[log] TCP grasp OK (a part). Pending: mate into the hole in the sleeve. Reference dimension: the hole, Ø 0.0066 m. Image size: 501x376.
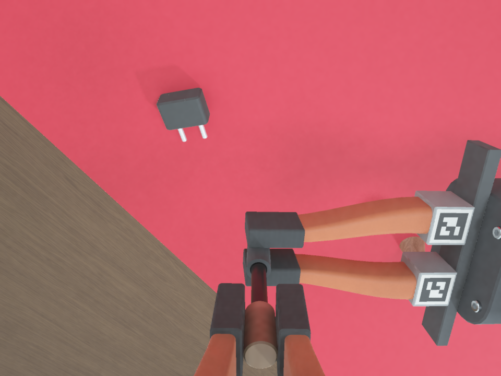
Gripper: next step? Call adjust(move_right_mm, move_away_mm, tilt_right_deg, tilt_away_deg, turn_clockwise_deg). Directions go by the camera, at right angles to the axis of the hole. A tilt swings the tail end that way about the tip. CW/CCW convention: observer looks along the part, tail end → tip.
adjust(0.0, 0.0, -1, 0, 0)
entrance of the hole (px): (258, 269)
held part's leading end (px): (258, 269)
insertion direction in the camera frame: [0.01, -0.35, 0.94]
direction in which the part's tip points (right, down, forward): [-0.01, -0.35, 0.94]

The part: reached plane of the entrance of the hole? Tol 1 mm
yes
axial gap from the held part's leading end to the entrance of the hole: 0.02 cm
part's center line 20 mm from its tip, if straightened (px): (258, 303)
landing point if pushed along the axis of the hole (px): (258, 269)
